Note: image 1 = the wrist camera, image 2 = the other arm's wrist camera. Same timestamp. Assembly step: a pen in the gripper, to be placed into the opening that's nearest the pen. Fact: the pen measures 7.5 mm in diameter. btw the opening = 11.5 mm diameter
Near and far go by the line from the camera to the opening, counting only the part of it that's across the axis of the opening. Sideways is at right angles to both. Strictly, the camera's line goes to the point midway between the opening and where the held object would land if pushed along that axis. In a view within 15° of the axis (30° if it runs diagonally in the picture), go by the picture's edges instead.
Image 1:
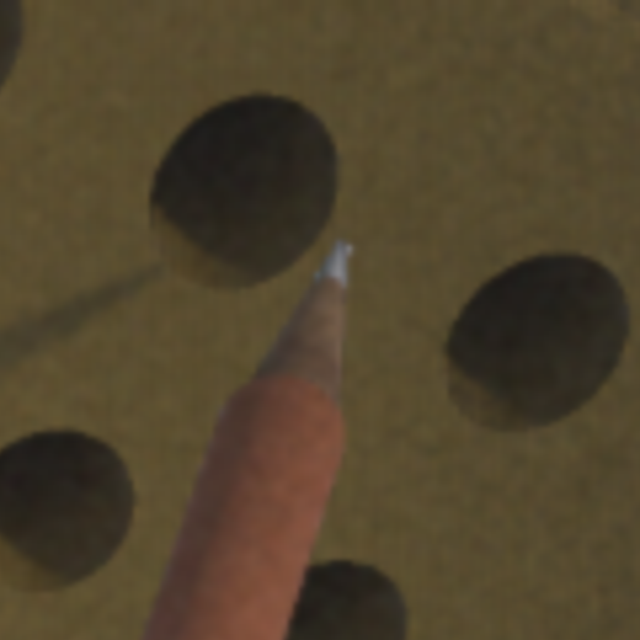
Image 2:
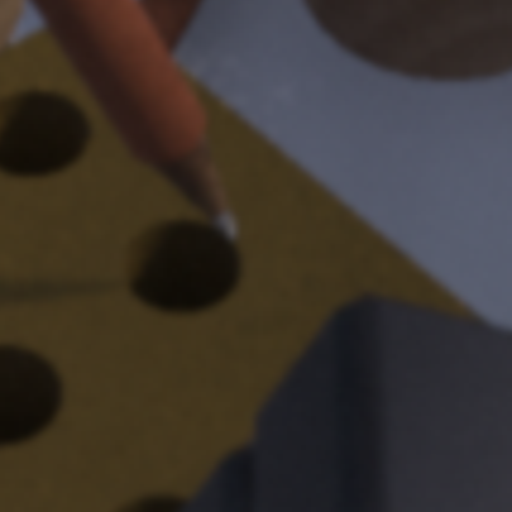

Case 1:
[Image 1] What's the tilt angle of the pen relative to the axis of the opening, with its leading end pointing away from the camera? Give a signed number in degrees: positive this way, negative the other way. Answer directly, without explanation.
-1.0
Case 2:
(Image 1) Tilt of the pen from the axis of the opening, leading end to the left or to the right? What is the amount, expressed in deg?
Right, 21.0°
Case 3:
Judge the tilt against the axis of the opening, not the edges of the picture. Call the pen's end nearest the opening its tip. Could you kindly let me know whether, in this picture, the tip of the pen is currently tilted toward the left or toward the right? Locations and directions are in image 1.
The tip is tilted toward the right.
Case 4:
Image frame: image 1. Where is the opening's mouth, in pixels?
(243, 194)
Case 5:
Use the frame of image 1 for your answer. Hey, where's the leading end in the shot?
(341, 247)
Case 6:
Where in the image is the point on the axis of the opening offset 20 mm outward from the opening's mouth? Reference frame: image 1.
(287, 372)
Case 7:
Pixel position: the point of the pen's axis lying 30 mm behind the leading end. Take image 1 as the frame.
(225, 600)
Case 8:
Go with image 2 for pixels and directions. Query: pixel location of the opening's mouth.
(182, 265)
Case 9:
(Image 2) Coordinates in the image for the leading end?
(231, 234)
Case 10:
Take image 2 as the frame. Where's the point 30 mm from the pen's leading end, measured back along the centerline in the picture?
(103, 32)
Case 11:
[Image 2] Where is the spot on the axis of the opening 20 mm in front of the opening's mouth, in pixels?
(179, 127)
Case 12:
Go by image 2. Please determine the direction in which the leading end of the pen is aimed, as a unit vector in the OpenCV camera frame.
[0.35, 0.49, 0.80]
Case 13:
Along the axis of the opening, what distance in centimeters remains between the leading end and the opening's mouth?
0.7 cm
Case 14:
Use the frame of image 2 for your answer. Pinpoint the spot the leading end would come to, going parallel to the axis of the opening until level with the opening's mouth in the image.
(231, 279)
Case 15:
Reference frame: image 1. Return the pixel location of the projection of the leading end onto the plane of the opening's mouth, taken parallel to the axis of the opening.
(325, 189)
